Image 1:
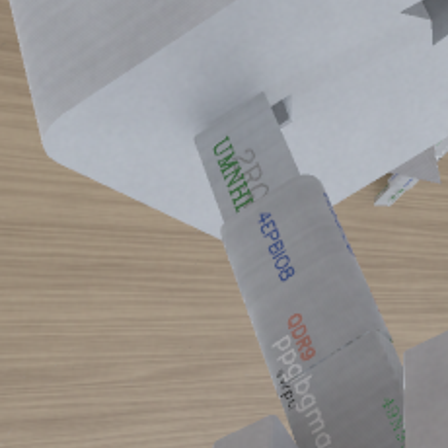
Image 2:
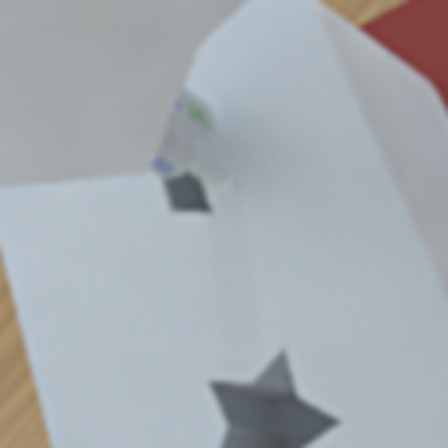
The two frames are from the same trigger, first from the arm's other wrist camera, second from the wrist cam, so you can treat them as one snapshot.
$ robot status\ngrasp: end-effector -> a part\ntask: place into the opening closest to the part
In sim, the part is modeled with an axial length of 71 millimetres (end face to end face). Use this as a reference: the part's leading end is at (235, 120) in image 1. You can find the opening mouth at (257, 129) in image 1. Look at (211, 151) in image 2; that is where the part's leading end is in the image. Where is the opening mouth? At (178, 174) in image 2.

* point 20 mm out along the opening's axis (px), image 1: (307, 267)
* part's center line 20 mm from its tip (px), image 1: (286, 247)
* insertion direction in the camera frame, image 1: [-0.35, -0.76, 0.55]
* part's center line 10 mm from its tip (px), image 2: (179, 131)
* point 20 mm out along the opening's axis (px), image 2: (84, 129)
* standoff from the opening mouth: 0.7 mm
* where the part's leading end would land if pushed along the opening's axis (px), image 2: (215, 153)
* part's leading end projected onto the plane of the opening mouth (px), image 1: (233, 115)
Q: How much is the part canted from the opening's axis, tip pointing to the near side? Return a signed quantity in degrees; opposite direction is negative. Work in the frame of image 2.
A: -8
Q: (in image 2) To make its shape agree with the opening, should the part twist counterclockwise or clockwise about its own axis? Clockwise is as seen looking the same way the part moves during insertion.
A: counterclockwise
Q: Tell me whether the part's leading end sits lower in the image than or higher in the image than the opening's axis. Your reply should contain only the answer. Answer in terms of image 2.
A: higher
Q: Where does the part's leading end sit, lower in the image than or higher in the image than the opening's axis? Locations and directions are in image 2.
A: higher
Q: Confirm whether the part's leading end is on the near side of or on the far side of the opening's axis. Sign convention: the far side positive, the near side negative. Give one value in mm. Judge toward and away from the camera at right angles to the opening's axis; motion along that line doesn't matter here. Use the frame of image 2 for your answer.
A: -3.2
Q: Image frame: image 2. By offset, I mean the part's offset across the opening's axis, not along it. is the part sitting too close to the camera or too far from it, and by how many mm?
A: too close to the camera, 3.2 mm
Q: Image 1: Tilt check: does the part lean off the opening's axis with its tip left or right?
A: left
